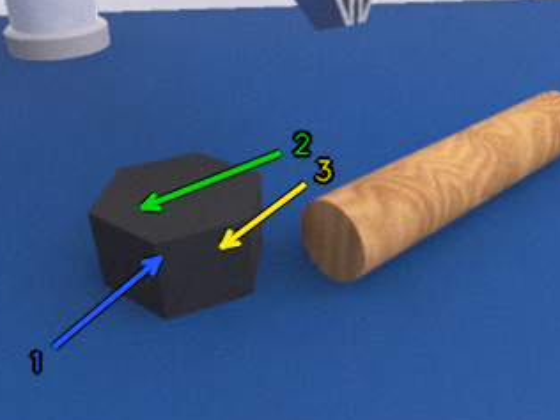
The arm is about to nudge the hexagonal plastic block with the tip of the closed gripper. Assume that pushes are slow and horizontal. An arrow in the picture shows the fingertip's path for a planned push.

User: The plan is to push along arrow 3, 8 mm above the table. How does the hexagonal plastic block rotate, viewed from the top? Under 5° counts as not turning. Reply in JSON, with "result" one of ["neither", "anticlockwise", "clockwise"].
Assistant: {"result": "clockwise"}
